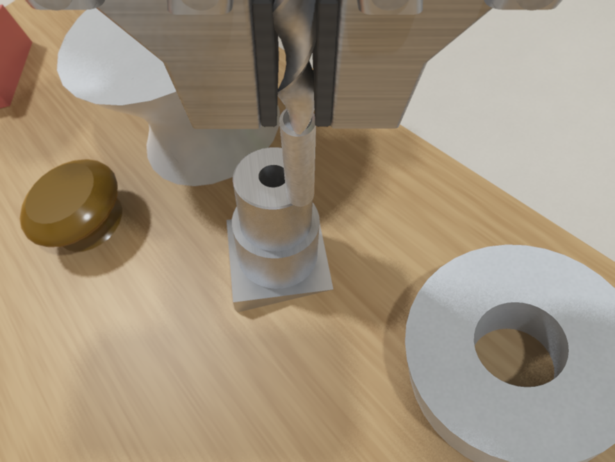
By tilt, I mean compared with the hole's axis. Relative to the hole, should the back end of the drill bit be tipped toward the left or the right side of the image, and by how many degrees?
Toward the right side, 1.7 degrees

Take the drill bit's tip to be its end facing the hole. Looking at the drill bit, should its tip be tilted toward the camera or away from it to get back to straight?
toward

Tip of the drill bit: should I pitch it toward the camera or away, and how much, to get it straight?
Toward, 13.9°

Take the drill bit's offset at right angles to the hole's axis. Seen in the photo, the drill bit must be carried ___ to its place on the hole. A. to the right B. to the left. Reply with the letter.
B

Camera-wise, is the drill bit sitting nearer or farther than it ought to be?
nearer
